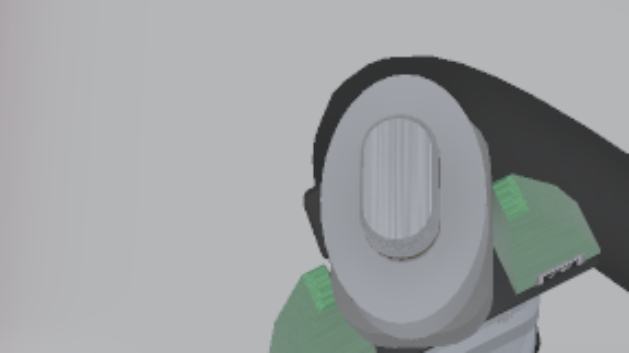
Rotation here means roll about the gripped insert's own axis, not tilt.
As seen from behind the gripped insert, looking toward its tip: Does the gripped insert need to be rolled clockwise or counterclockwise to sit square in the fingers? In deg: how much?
25 degrees clockwise

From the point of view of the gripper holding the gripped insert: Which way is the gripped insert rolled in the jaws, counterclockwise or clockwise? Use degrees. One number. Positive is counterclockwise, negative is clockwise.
25

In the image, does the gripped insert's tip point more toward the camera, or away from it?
Toward
